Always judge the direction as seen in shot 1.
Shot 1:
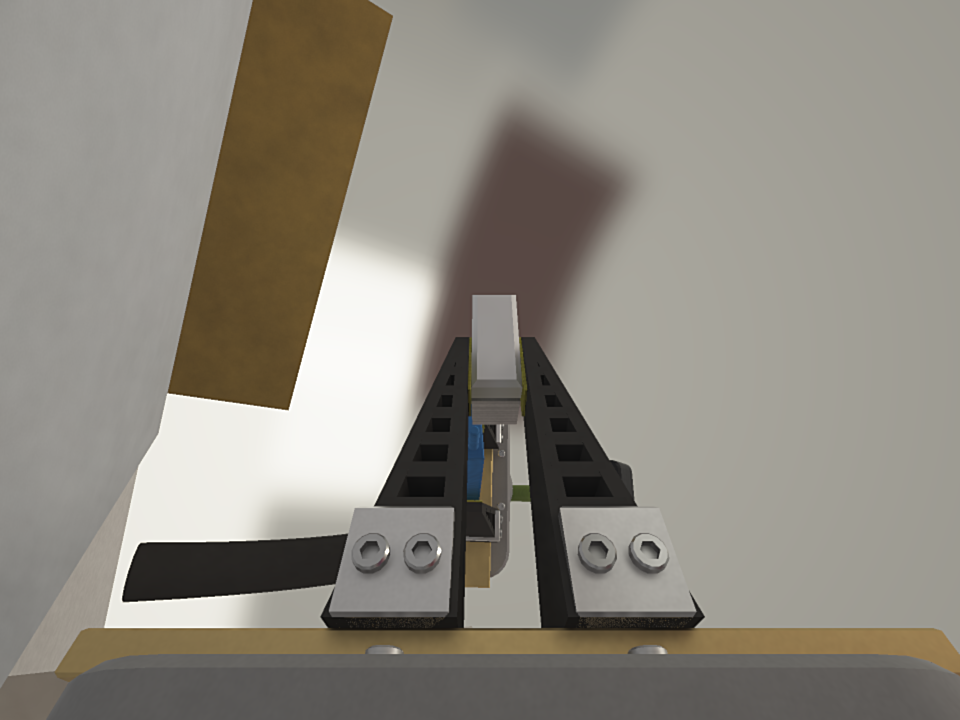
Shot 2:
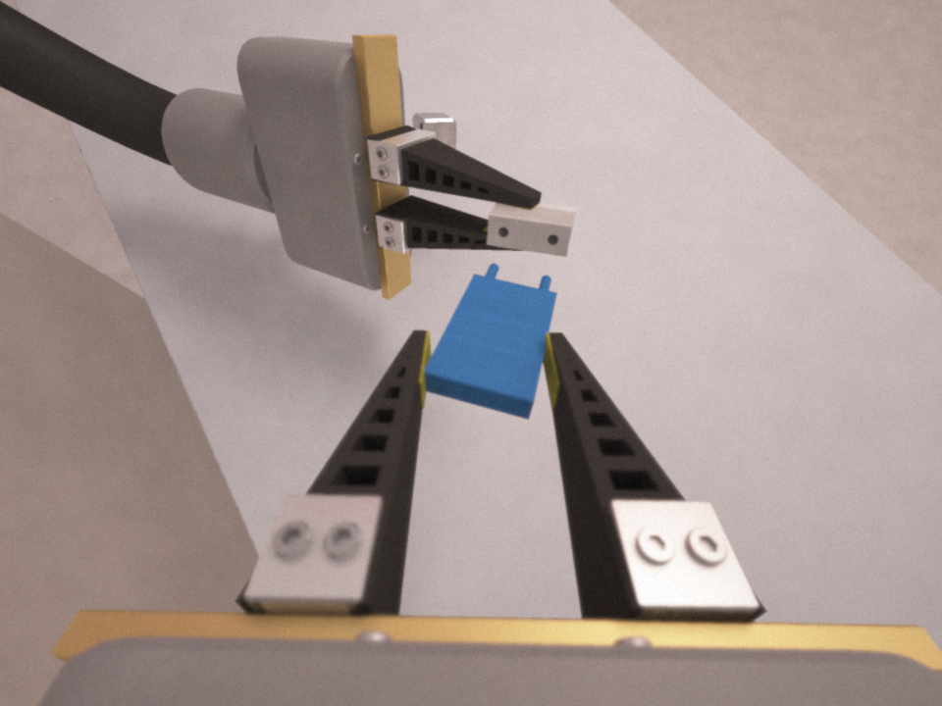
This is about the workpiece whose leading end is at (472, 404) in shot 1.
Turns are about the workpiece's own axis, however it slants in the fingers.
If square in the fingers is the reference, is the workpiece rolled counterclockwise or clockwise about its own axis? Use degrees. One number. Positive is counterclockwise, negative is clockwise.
+5
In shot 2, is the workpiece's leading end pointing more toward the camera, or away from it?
Away
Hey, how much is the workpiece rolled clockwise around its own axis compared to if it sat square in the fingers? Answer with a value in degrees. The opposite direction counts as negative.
-5
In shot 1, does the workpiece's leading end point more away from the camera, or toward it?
Toward
